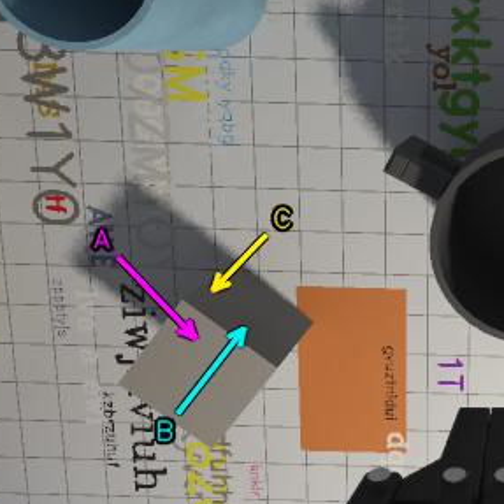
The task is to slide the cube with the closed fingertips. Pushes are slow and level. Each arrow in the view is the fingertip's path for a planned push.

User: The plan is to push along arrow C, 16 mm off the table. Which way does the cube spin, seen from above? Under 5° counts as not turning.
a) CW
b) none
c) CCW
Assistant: c
